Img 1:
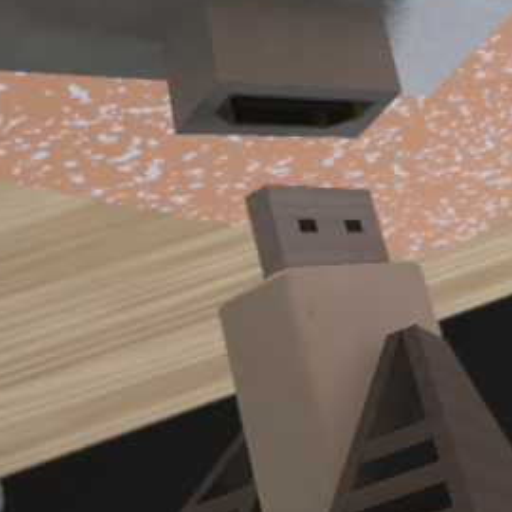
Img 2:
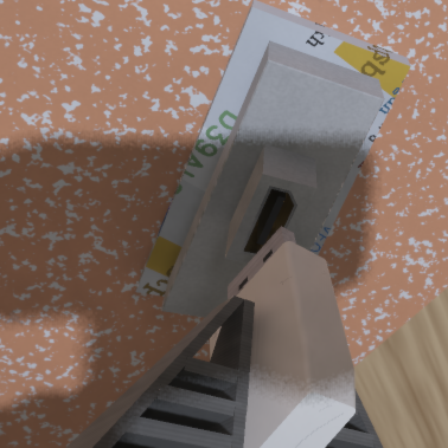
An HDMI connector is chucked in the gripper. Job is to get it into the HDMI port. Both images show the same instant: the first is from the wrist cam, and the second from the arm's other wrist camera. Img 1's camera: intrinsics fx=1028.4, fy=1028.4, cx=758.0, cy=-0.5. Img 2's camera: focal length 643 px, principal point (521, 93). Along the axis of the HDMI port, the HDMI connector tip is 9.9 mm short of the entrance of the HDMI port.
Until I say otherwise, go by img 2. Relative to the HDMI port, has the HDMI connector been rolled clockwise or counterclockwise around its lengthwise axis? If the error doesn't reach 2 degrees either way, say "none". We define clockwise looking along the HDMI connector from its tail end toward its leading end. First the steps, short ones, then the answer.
Across its leading end, its midline runs from (254, 255) to (275, 266)
Matched to the HDMI port, that would run from (252, 258) to (277, 262)
So it's rolled about 18° clockwise
Final answer: Clockwise

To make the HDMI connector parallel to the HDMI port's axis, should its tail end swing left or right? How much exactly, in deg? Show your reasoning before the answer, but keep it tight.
Leading end at (265, 260)
30 mm back along its center line: (280, 386)
If it were straight, that would be at (257, 401)
The difference has a component of 22.6 px right
At about 7.93 px/mm, that's 22.6 / 7.93 = 2.8 mm
Its tail end leans asin(2.8 / 30) = 5° that way, so its leading end points left
Final answer: 5 degrees left

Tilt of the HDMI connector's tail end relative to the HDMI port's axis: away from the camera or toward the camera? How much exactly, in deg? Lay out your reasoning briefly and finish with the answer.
Leading end at (265, 260)
30 mm back along its center line: (280, 386)
If it were straight, that would be at (257, 401)
The difference has a component of 11.4 px toward the camera
At about 5.37 px/mm, that's 11.4 / 5.37 = 2.1 mm
Its tail end leans asin(2.1 / 30) = 4° that way, so its leading end points away from the camera
Final answer: 4 degrees toward

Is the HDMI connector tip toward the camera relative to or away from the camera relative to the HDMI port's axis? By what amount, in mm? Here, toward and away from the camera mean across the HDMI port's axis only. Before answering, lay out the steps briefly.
Img 2: leading end at (265, 260), HDMI port at (270, 223)
Img 1: leading end at (303, 195), HDMI port at (294, 112)
Let g be the gap along the axis, d the offset away from img 2's camera, and s the offset to the right in img 2
s ≈ -0.7 mm
In img 2 it looks 6.4 mm out along the axis: 0.58 g + 0.81 d = 6.4
In img 1 it looks 8.4 mm out along the axis: 0.88 g - 0.1 d + 0.46 s = 8.4
Solving: g = 10.0 mm, d = 0.7 mm
Final answer: 0.7 mm away
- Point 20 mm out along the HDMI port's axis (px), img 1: (330, 290)
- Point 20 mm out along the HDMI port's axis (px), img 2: (267, 296)
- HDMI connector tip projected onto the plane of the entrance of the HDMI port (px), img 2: (266, 227)
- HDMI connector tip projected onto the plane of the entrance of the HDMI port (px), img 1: (286, 109)

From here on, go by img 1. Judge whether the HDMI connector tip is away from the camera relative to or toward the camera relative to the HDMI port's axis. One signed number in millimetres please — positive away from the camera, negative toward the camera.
-0.8

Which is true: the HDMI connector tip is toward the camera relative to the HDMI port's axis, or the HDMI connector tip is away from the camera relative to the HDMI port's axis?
Toward
